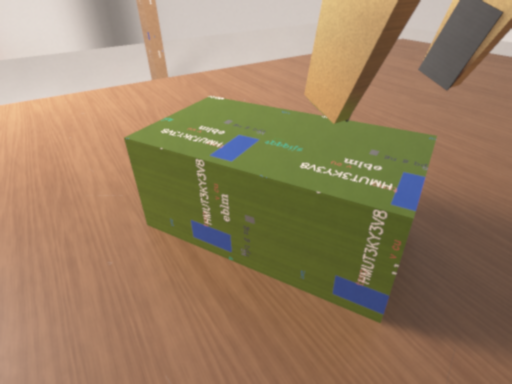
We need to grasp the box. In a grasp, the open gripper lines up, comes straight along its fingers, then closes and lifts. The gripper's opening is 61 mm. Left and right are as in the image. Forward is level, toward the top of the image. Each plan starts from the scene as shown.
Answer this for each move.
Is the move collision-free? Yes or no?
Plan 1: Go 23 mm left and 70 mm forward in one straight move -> Yes
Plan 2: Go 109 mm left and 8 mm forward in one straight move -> Yes
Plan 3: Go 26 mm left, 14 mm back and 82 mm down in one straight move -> No
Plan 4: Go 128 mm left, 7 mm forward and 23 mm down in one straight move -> Yes
